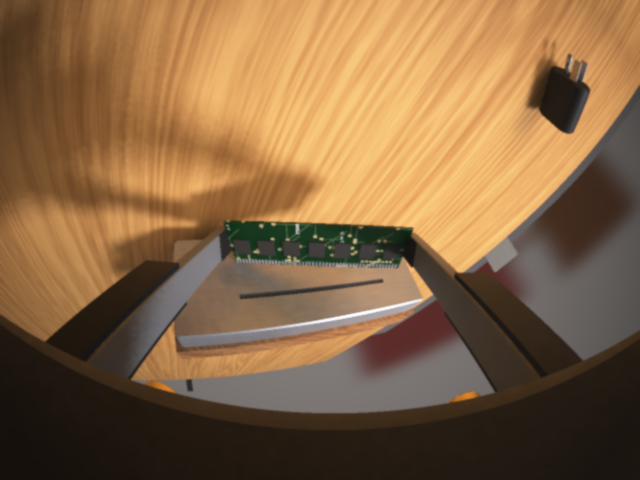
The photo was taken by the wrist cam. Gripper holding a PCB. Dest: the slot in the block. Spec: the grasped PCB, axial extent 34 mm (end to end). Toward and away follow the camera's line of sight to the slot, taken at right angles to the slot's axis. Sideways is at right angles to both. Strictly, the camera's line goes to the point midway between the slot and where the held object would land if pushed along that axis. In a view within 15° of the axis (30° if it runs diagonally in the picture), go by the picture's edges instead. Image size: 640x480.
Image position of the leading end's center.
(317, 265)

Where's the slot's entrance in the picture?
(320, 288)

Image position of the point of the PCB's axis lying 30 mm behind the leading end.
(318, 229)

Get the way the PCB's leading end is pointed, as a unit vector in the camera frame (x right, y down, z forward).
[-0.03, 0.68, 0.74]

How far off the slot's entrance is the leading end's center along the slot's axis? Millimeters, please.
14 mm

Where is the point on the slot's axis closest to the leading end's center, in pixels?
(327, 277)

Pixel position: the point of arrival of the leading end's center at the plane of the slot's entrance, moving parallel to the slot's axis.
(310, 277)

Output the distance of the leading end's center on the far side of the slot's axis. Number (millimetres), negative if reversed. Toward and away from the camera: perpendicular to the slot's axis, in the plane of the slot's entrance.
+3

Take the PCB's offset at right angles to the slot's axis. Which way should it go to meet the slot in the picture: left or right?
Right

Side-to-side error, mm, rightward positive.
-9 mm

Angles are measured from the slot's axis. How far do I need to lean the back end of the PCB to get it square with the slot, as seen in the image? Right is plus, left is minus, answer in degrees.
16°

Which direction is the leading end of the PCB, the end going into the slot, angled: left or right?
right

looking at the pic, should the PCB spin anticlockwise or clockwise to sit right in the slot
anticlockwise

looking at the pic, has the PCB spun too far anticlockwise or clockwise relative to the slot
clockwise
